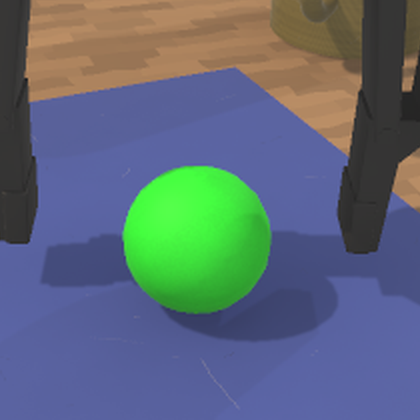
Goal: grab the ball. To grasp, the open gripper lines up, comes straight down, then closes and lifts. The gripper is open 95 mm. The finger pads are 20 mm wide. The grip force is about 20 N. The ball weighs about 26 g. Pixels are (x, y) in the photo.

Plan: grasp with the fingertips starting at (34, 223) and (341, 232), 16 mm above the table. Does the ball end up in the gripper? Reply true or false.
true
